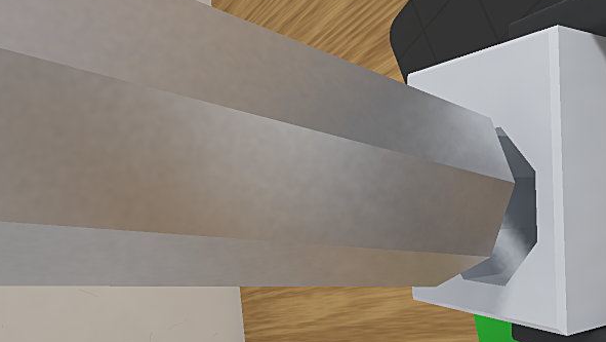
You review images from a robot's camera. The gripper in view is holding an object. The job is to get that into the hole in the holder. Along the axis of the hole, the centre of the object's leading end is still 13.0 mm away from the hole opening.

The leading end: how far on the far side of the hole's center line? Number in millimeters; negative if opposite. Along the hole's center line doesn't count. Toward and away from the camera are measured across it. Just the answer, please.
-5

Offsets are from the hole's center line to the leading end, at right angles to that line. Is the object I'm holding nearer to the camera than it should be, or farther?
It's nearer than it should be.

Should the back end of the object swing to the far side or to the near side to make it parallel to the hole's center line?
far side

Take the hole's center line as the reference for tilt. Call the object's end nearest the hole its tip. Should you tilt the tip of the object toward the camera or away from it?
toward

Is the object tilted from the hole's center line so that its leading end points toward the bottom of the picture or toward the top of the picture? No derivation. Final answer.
down

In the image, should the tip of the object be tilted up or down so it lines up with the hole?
up
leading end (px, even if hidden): (442,193)
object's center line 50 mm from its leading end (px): (135,132)
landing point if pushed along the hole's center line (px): (497,192)
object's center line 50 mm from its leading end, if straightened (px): (103,202)
